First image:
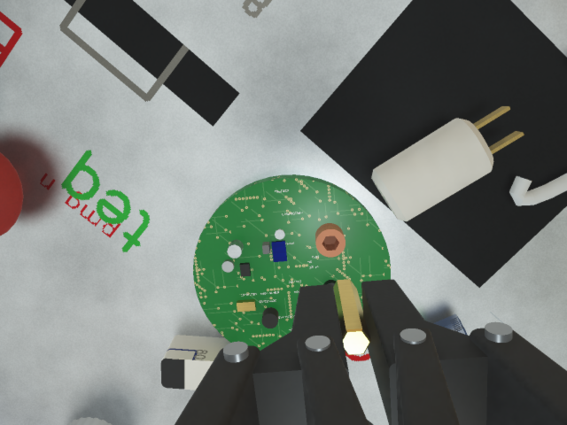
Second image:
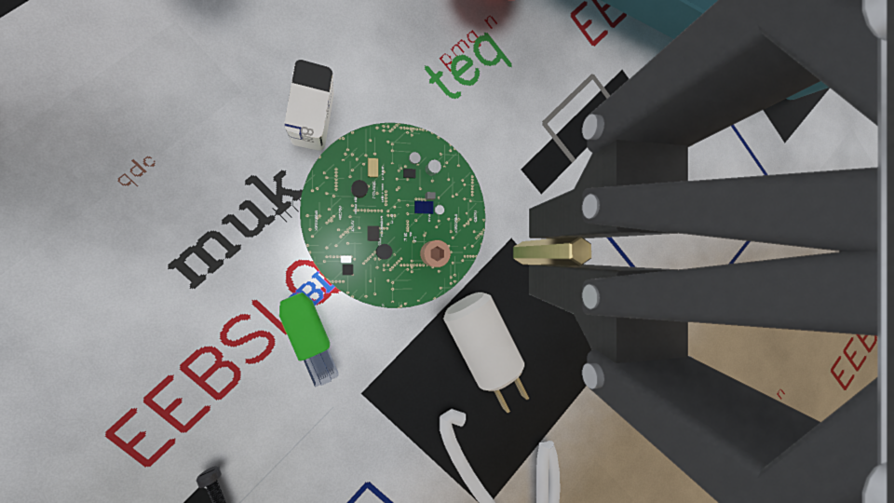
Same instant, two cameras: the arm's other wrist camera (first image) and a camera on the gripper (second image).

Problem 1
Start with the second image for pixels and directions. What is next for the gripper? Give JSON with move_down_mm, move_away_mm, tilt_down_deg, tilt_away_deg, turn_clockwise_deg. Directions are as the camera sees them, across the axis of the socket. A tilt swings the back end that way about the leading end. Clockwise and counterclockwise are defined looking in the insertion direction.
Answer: {"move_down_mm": 0.1, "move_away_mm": -10.0, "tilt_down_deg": 1, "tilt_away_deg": -1, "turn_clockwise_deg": 0}
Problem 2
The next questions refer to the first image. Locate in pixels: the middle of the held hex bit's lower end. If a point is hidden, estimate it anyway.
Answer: [344, 289]
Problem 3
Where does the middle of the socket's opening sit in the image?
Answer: [330, 243]
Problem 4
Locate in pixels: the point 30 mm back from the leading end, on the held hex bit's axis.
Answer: [354, 341]
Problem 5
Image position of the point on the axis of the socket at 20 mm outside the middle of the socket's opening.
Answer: [333, 258]
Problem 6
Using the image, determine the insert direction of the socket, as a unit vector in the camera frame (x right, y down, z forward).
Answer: [0.03, -0.25, 0.97]
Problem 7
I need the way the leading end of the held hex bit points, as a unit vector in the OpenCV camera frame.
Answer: [0.04, -0.23, 0.97]
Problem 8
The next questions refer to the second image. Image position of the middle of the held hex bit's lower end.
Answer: [521, 252]
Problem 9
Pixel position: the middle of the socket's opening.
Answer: [437, 253]
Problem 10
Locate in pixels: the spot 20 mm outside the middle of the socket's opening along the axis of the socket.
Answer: [448, 253]
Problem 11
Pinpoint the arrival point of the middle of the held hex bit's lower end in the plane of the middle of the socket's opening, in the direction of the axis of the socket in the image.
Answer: [456, 253]
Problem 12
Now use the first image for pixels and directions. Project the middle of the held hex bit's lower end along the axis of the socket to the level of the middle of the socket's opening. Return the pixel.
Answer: [328, 221]
